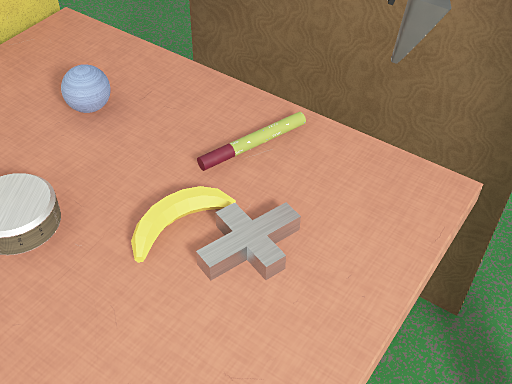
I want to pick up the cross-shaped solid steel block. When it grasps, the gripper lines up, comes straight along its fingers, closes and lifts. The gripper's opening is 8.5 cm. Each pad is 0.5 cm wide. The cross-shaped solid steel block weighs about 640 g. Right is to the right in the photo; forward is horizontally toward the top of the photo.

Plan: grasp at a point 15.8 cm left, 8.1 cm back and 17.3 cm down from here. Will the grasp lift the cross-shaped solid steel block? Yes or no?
No
